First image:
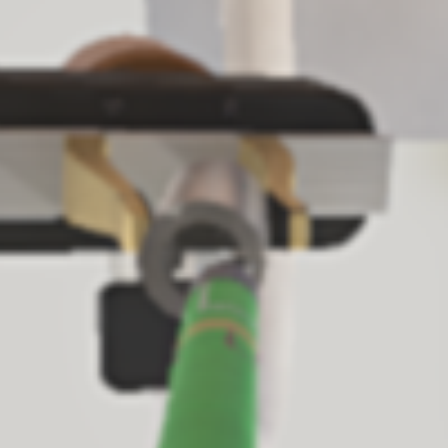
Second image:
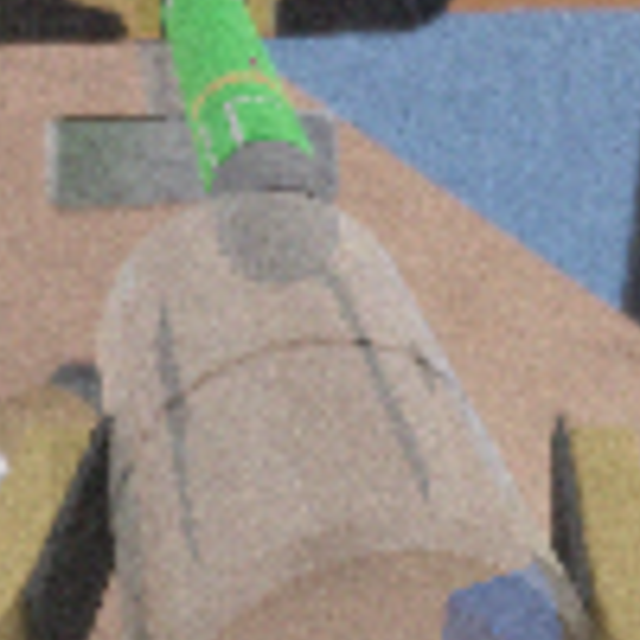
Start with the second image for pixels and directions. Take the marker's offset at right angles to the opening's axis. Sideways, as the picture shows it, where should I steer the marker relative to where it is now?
Further left
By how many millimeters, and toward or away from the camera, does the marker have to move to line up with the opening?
3 mm toward the camera.
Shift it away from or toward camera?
Toward
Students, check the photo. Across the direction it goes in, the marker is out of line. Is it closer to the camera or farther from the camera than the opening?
Farther
